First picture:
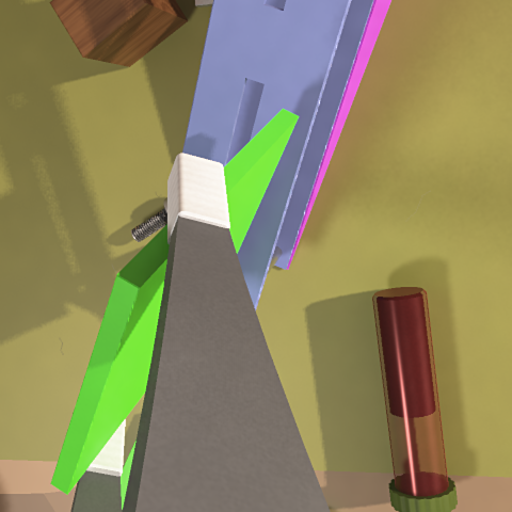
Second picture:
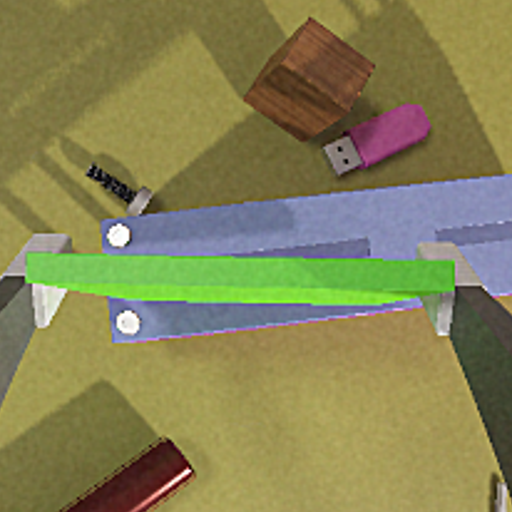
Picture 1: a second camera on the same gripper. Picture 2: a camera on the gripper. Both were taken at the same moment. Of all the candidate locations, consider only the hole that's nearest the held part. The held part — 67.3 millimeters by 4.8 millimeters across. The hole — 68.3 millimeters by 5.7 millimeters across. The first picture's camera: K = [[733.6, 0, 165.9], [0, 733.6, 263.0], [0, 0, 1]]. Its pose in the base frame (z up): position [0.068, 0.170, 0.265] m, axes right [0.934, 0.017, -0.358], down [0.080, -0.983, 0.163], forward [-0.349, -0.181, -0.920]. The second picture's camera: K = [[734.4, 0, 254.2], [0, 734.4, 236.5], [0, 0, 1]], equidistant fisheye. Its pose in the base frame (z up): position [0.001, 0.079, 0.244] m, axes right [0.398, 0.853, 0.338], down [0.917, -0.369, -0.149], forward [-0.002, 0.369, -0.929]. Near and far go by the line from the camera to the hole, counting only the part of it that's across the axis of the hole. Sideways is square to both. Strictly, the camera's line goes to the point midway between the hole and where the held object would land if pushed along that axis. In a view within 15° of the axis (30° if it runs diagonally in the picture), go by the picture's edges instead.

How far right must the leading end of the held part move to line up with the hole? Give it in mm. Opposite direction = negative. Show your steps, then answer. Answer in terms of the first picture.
Leading end at [247, 210], hole at [228, 187]
Gap along the axis ≈ 8.0 mm
Pushed straight in, it lands at [256, 200]
Its miss has a component of 29.8 px right
Scale that way ≈ 3.31 px/mm
Offset = 29.8 / 3.31 = 9.0 mm
=> -9.0
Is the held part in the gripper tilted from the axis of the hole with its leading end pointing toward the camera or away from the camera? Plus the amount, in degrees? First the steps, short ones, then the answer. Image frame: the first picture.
Leading end at [247, 210]
50 mm back along its center line: [172, 300]
If it were straight, that would be at [174, 293]
The difference has a component of 6.7 px away from the camera
At about 3.18 px/mm, that's 6.7 / 3.18 = 2.1 mm
Its tail end leans asin(2.1 / 50) = 2° that way, so its leading end points toward the camera
=> Toward, 2°
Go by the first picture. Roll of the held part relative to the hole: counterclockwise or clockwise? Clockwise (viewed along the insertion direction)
Clockwise
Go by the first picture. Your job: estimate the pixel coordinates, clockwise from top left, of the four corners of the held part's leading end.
[283, 108], [299, 116], [218, 295], [205, 288]
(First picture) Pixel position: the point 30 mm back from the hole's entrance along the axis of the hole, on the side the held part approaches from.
[187, 228]
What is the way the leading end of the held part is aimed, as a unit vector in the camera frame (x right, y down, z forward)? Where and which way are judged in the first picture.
[0.45, -0.49, 0.75]
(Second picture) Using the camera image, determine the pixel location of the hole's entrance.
[251, 261]
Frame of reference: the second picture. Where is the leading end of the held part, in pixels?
[254, 294]
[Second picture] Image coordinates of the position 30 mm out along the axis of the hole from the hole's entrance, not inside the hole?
[253, 250]
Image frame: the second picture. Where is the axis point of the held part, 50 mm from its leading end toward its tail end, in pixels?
[246, 284]
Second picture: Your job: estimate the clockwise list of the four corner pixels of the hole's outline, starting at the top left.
[132, 265], [368, 237], [370, 257], [134, 284]
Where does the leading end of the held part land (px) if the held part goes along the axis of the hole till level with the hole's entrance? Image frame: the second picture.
[253, 295]
